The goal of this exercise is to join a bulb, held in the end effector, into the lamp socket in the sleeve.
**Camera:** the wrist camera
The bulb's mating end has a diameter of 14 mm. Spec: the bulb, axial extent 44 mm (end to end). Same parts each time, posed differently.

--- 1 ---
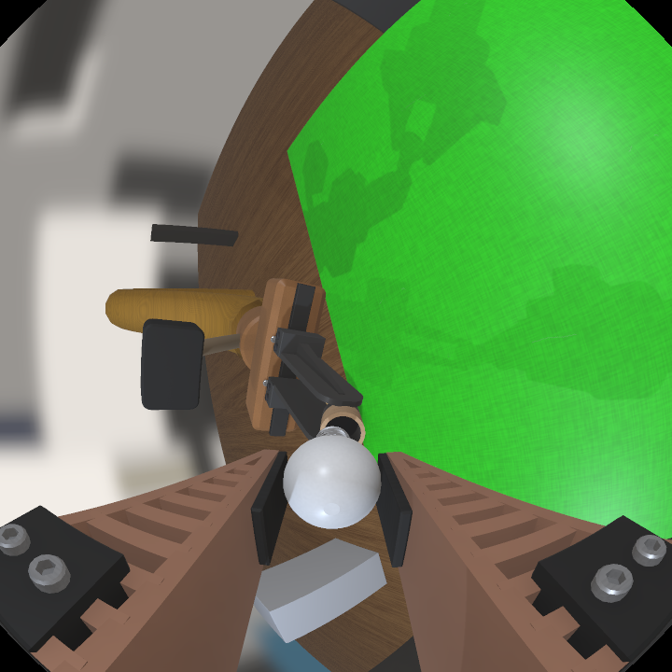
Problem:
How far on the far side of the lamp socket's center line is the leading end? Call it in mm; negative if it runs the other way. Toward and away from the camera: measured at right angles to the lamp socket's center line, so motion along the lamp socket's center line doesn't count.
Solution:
0.3
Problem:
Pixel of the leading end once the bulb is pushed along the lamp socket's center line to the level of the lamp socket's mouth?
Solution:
(333, 434)

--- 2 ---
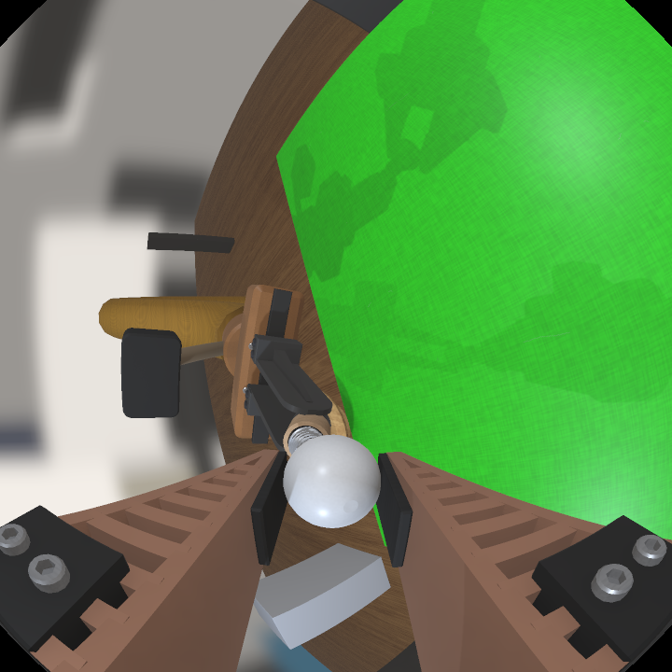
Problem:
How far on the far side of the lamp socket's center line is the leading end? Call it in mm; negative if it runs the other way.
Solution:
-1.9
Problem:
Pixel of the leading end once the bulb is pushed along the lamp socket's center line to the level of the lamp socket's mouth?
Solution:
(306, 439)
